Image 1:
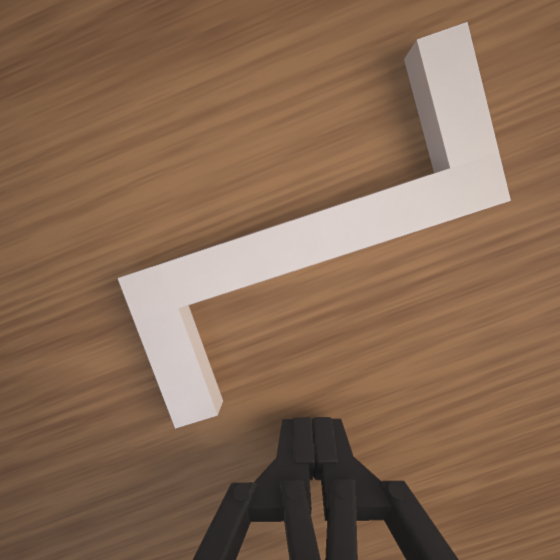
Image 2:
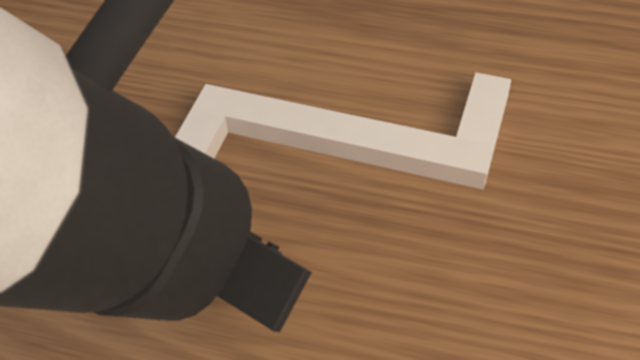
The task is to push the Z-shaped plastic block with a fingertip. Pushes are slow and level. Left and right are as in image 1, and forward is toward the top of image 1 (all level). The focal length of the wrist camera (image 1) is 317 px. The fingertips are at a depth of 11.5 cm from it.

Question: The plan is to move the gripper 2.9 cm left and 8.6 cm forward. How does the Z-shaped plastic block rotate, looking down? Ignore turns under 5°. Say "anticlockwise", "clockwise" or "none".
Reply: clockwise

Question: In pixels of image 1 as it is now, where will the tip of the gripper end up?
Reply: (226, 183)

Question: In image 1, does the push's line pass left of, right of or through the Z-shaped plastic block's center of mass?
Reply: Left of it

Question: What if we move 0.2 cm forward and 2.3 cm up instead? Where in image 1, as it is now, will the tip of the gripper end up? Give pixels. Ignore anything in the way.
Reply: (318, 465)
